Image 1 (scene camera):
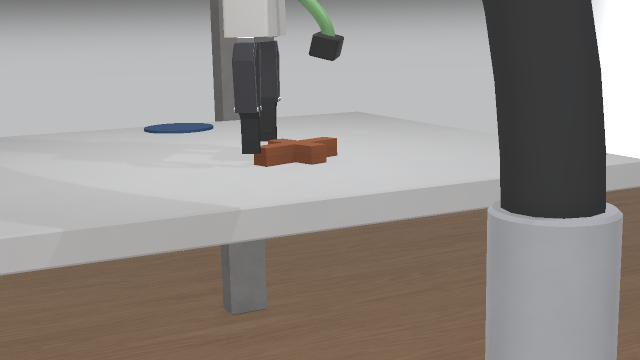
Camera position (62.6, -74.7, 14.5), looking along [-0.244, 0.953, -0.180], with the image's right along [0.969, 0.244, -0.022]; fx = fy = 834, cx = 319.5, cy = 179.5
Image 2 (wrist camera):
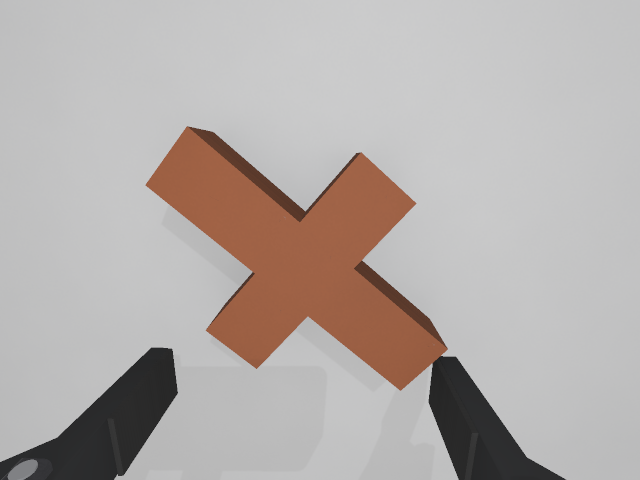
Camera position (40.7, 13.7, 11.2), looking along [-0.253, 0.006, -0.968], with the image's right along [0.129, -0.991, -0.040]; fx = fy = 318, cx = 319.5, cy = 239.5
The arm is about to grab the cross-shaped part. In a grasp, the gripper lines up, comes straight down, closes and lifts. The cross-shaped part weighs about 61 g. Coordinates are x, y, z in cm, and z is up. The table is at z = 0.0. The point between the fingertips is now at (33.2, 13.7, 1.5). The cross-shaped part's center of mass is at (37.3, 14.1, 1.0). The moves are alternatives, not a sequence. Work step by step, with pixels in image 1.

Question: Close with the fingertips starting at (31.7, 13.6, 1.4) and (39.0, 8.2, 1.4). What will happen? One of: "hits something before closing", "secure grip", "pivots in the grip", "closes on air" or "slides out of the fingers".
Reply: Open fingertips: (248, 147) and (297, 155)
Their height above the table: 1.4 cm
Way in: clear.
The fingers overlap it by 0.6 cm from their tips.
Width at the pads: 2.2 cm
Once gripped, the pads press on it head-on.
Weight: about 61 g
Center of mass: (296, 151), 3.7 cm horizontally from the middle of where it's gripped
The pads can hold that.
Answer: secure grip

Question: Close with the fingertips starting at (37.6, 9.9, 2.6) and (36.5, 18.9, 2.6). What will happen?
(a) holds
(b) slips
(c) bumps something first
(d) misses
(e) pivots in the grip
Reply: Open fingertips: (288, 141) and (300, 131)
Their height above the table: 2.6 cm
Way in: clear.
Between the pads: nothing. They close 0.6 cm short of it.
Answer: d
